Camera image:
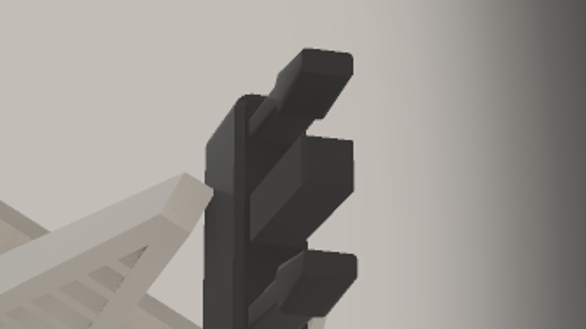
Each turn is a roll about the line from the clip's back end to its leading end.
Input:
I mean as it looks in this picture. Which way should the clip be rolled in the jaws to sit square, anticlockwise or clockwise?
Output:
Clockwise
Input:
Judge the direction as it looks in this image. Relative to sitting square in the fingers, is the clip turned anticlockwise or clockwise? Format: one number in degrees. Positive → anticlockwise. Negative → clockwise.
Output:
28
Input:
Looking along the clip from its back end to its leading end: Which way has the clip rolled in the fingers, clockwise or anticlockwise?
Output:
Clockwise
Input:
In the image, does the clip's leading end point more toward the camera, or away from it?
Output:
Toward
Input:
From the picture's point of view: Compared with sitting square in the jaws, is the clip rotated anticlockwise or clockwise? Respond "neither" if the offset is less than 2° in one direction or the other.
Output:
Anticlockwise
